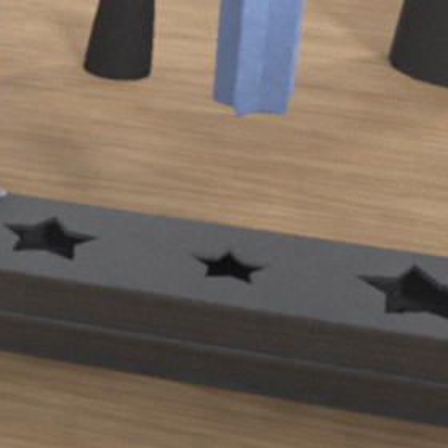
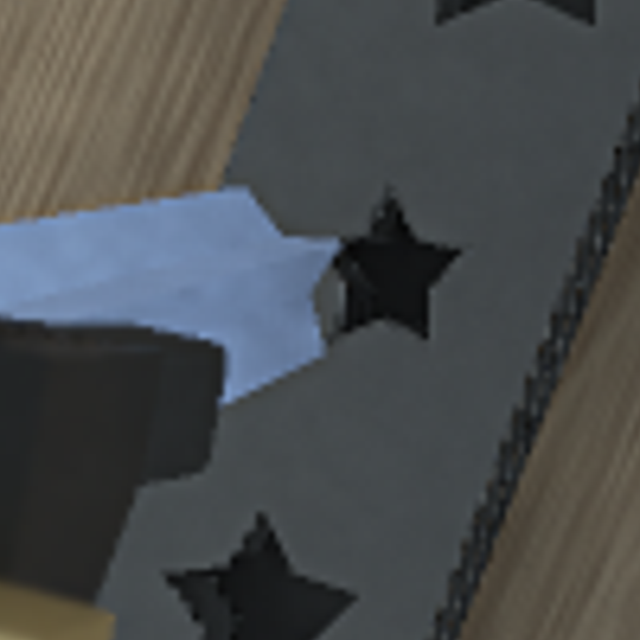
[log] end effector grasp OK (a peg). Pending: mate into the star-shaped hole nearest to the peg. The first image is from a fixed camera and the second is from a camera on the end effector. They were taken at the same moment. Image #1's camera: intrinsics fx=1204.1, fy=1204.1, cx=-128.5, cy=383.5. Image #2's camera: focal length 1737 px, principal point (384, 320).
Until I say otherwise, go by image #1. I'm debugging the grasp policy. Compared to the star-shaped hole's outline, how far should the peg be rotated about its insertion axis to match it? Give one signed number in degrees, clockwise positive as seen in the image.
10°
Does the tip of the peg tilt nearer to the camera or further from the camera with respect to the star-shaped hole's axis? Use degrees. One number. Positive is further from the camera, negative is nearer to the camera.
3
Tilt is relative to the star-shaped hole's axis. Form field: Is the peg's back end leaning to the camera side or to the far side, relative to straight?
The back end leans 3° to the camera side.
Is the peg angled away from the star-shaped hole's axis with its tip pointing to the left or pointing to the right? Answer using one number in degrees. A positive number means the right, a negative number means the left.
7
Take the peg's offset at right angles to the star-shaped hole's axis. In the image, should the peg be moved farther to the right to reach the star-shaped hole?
Yes
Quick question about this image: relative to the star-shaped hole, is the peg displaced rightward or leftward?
It's displaced leftward.
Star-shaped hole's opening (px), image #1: (229, 265)
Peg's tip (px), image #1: (254, 104)
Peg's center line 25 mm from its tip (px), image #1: (262, 16)
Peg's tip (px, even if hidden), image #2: (261, 282)
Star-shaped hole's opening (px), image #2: (386, 273)
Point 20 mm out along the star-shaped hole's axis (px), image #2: (348, 269)
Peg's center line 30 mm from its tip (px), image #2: (165, 313)
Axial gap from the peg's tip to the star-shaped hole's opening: 49.8 mm
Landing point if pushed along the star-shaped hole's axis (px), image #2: (372, 289)
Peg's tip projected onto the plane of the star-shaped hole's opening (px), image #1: (219, 261)
